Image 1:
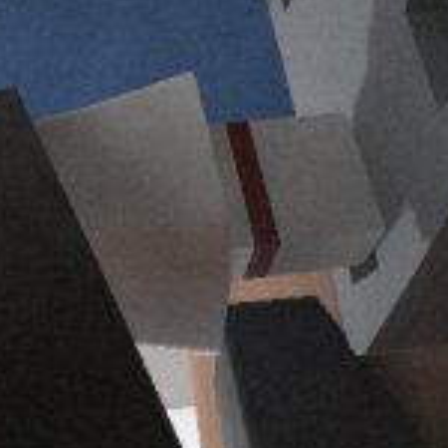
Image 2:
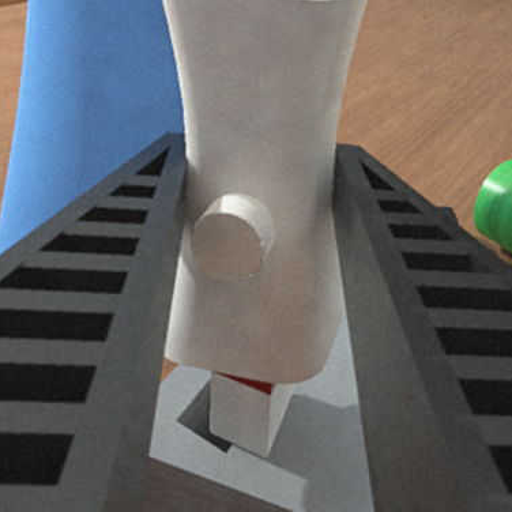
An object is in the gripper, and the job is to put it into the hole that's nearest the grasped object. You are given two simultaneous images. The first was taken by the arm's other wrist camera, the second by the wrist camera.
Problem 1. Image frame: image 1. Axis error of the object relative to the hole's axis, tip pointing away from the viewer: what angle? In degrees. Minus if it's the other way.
-1

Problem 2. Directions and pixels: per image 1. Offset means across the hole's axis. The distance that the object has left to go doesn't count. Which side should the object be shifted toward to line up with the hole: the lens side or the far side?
the far side

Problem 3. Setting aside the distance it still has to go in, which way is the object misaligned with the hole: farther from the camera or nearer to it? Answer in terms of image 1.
Nearer

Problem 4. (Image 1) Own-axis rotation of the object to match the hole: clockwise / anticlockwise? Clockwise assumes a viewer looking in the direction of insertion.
Clockwise

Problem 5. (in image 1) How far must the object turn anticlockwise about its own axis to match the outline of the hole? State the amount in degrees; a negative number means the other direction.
-8
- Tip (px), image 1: (359, 197)
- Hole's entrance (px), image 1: (352, 221)
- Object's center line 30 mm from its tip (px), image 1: (124, 223)
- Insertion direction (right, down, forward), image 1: [1.00, -0.08, -0.04]
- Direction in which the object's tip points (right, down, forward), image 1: [0.99, -0.10, -0.06]
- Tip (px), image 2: (251, 415)
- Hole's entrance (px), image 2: (221, 408)
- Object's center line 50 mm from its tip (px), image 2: (263, 157)
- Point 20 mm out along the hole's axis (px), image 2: (228, 313)
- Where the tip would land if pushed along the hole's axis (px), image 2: (251, 417)
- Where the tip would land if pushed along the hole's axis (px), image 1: (362, 197)

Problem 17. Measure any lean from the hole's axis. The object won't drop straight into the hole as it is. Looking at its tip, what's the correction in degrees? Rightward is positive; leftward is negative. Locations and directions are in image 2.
-2°
